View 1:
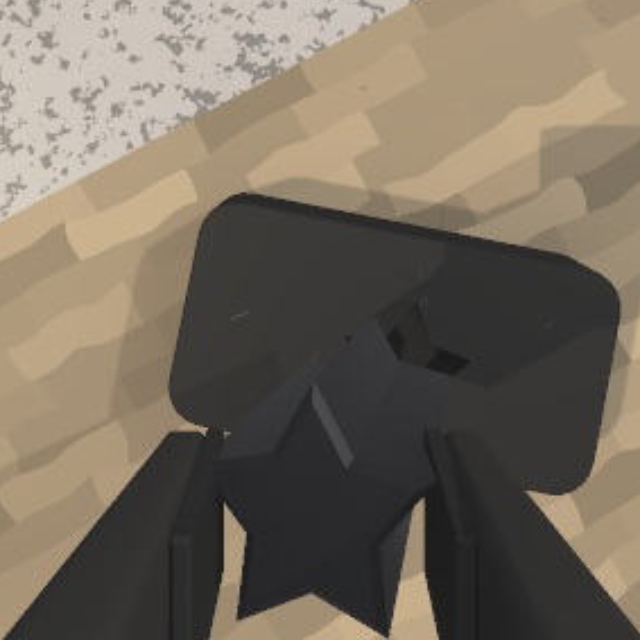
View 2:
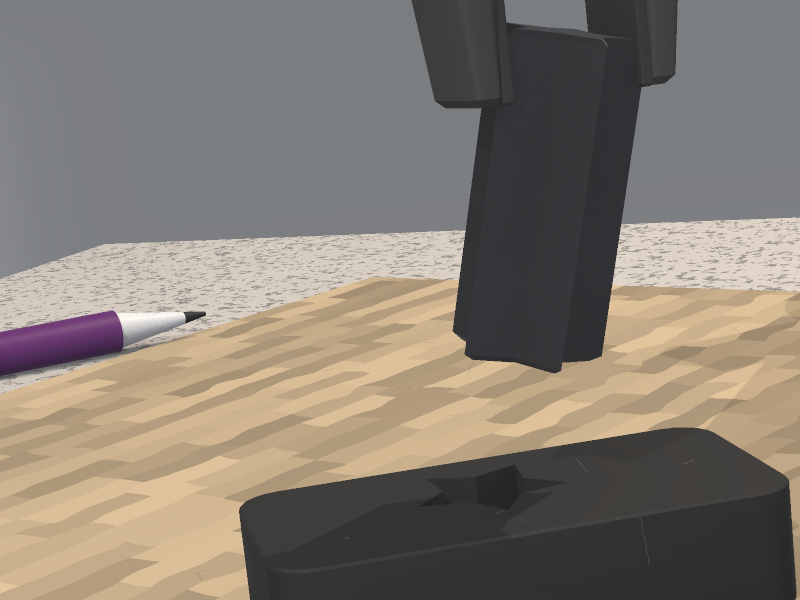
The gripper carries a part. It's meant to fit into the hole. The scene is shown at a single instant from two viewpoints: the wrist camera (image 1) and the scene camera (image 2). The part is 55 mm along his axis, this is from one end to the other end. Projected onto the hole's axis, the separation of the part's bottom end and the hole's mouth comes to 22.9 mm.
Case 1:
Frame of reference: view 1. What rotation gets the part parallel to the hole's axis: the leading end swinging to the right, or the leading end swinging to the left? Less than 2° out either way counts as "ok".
left
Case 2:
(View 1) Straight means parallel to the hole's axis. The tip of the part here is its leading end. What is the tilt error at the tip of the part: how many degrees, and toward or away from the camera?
9° away from the camera
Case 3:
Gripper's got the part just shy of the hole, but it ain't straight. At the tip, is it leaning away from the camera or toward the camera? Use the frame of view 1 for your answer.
Away
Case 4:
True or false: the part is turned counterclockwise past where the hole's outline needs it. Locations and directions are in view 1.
True
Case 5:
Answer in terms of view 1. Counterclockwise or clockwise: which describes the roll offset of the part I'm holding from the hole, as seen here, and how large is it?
Counterclockwise, 11°.
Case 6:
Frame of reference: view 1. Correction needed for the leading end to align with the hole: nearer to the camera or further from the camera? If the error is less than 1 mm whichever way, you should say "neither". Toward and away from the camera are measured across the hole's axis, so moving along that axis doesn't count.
further
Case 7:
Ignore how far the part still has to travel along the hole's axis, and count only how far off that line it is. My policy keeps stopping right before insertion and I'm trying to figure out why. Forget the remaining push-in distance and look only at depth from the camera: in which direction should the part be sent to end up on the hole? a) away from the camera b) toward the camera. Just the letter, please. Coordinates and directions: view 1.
a
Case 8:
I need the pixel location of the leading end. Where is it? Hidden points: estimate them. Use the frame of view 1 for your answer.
(374, 395)
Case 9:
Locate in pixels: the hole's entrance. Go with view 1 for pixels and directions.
(403, 370)
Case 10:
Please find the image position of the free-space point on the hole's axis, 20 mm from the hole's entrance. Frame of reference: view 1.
(415, 406)
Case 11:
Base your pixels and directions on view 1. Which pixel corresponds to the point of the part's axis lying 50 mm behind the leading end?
(319, 501)
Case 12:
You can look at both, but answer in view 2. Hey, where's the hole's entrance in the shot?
(486, 488)
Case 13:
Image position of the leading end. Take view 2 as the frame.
(521, 354)
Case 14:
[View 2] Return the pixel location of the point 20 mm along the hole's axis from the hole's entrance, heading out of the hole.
(475, 376)
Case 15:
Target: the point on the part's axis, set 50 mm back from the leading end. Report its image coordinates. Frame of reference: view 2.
(562, 63)
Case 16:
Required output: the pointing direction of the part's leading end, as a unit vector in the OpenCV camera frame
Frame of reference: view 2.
[-0.12, 0.97, 0.21]
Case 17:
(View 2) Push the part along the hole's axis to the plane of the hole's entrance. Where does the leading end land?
(534, 482)
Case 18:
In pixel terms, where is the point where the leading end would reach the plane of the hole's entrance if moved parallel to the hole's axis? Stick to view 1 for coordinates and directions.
(366, 355)
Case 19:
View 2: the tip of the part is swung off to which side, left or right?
left
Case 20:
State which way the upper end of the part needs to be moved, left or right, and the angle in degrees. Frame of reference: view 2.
Left, 13 degrees
